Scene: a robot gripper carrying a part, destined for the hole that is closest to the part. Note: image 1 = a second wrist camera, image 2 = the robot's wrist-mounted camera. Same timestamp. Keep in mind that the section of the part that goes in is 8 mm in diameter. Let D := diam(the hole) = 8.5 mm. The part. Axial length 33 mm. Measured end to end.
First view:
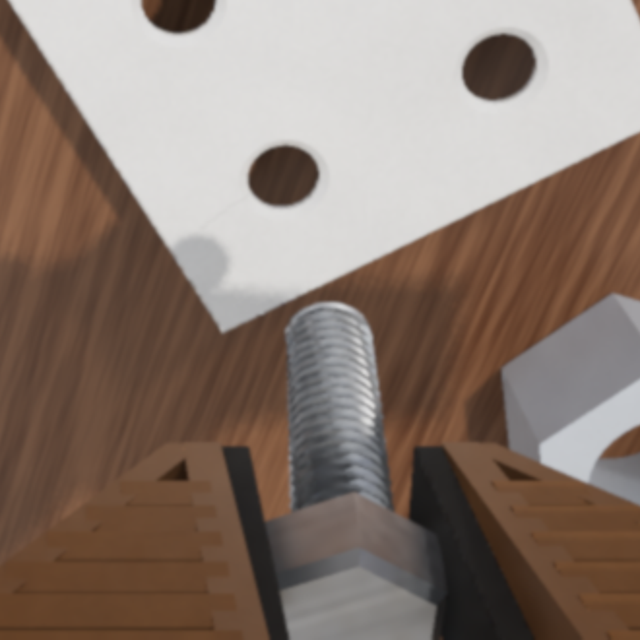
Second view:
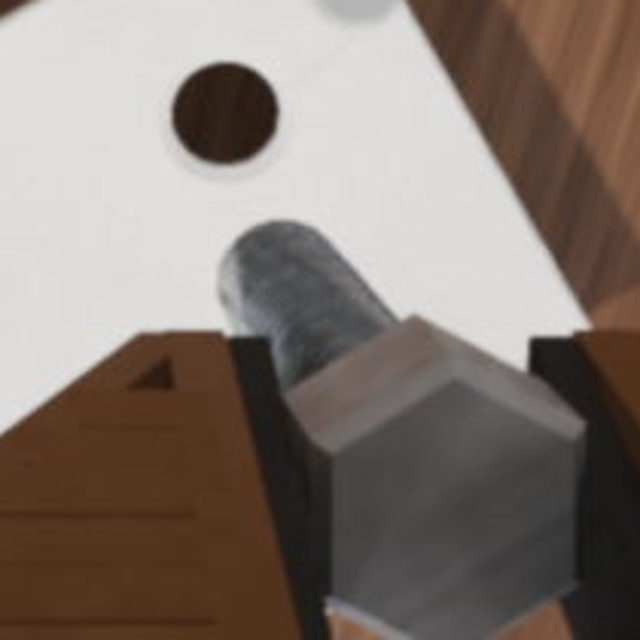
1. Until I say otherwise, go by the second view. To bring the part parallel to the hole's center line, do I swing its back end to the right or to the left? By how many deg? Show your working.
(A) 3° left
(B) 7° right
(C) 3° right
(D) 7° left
Tip at (278,280)
30 mm back along its center line: (434,492)
If it were straight, that would be at (359,545)
The difference has a component of 87.6 px to the right
At about 22.33 px/mm, that's 87.6 / 22.33 = 3.9 mm
Its back end leans asin(3.9 / 30) = 7° that way, so its tip points to the left
Answer: D
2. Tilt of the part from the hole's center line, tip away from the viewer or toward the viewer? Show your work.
If it were straight, the part would be seen about 24° from end-on
It's seen about 22° from end-on
Its back end leans 24 - 22 = 2° toward the viewer, so its tip points away from the viewer
Answer: Away
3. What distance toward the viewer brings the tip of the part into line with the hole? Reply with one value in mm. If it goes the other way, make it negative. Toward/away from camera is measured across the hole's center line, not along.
0.0
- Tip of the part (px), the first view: (328,334)
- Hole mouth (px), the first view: (284,180)
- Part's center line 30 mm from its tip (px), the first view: (348,599)
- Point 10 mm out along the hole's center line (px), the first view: (296,222)
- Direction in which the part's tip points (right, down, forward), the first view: [0.11, -0.45, 0.88]
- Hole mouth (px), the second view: (226,117)
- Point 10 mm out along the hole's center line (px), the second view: (240,162)
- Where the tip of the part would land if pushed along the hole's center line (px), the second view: (228,117)
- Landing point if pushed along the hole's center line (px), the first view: (283,181)
